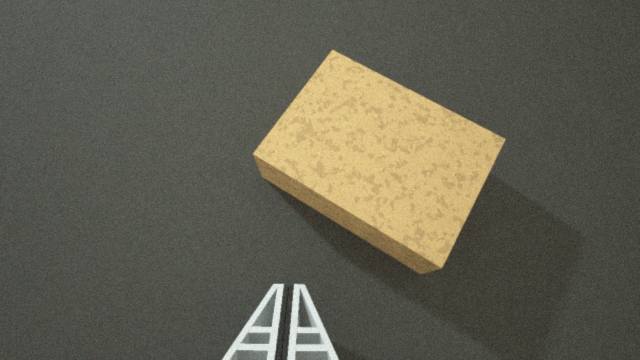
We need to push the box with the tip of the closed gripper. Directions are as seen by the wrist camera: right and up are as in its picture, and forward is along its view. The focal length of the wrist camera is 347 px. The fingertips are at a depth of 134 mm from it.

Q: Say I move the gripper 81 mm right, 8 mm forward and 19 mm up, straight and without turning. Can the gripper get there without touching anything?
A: No.

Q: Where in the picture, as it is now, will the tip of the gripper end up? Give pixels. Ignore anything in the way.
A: (490, 244)

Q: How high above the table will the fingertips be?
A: 14 mm

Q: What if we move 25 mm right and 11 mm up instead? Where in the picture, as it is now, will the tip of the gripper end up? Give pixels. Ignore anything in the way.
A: (354, 267)
